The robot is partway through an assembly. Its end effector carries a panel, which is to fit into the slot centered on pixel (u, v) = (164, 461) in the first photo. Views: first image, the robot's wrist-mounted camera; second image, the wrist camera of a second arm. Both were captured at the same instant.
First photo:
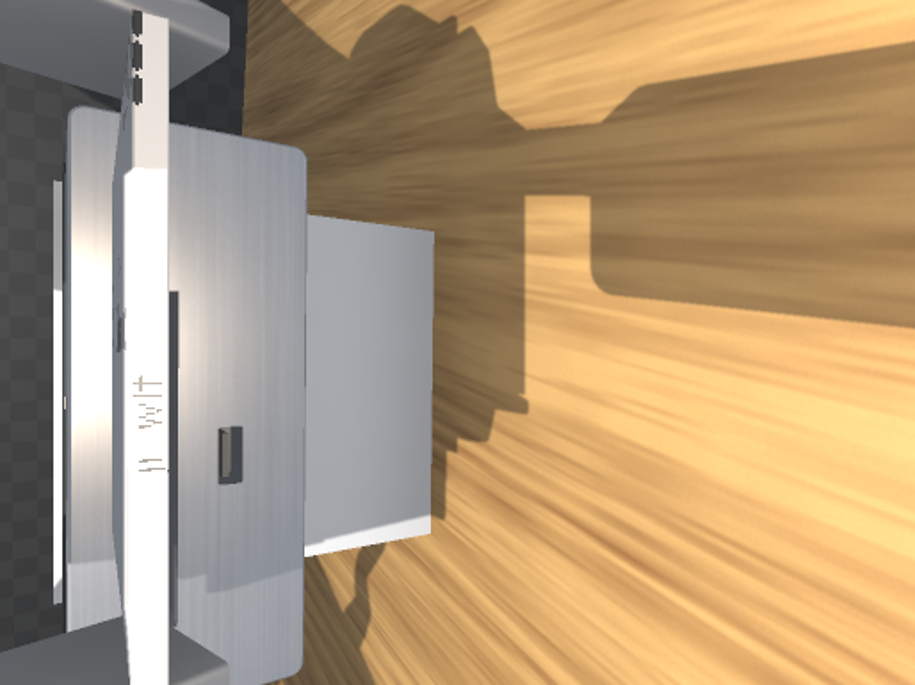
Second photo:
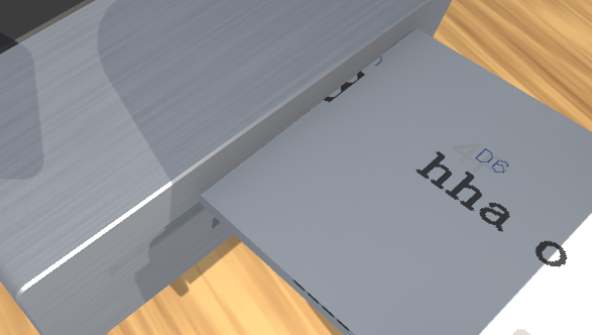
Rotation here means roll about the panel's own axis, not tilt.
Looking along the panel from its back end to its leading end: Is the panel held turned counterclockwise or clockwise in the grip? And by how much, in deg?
0.0°
